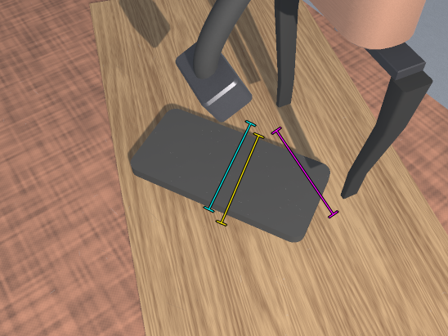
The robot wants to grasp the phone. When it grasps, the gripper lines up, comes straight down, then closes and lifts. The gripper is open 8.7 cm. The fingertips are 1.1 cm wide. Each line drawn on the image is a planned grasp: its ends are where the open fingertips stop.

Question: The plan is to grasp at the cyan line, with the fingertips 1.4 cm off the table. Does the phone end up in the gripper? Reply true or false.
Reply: false
